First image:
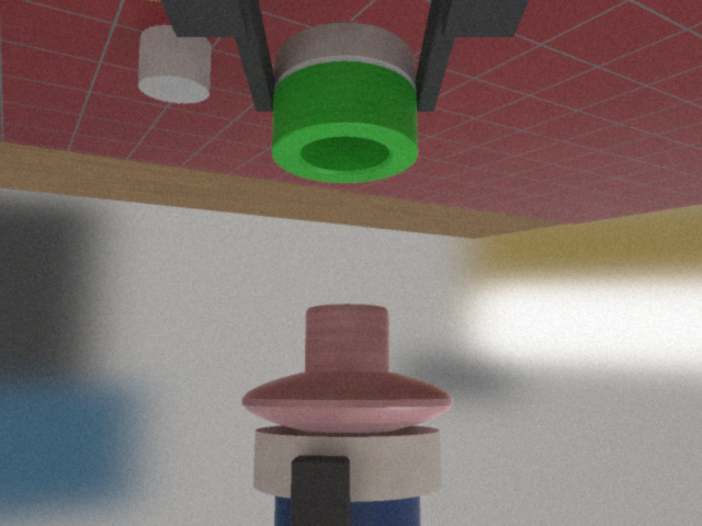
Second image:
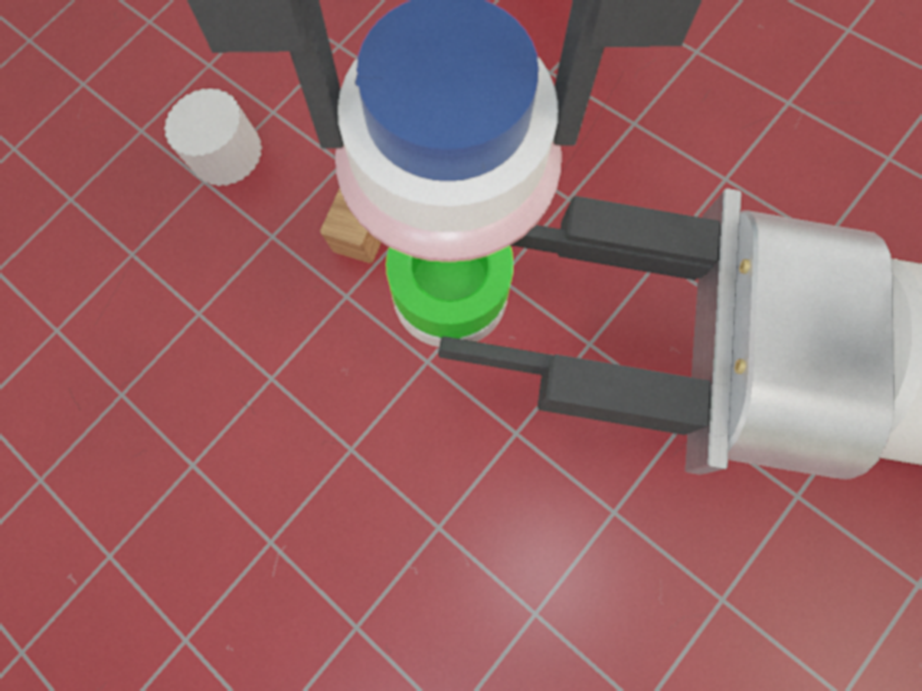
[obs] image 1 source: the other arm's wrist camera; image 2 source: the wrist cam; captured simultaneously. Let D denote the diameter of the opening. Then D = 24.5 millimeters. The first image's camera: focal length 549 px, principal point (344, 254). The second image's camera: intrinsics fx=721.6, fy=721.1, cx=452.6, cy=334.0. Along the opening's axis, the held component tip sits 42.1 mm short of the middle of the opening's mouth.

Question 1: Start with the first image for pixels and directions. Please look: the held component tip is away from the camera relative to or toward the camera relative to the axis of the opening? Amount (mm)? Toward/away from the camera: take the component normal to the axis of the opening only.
Toward, 0.1 mm

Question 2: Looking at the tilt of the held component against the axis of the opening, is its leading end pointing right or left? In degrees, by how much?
0°

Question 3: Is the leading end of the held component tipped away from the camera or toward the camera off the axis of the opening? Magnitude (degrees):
0°

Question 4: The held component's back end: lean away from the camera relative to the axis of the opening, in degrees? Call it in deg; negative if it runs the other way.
0

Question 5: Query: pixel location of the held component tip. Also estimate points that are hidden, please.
(347, 309)

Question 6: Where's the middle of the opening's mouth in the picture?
(344, 157)

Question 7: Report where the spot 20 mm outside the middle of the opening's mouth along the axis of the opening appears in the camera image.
(344, 227)

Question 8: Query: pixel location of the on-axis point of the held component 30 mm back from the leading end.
(347, 431)

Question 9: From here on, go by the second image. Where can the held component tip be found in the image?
(448, 202)

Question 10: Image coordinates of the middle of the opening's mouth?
(449, 262)

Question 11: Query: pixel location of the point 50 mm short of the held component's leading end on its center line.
(447, 81)

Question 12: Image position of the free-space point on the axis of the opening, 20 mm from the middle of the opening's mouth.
(449, 236)

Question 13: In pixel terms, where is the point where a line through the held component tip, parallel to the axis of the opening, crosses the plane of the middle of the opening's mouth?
(449, 264)

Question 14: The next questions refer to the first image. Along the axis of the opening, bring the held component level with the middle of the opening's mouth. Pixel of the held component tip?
(347, 157)

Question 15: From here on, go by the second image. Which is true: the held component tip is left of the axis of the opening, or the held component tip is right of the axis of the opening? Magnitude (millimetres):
0.0 mm
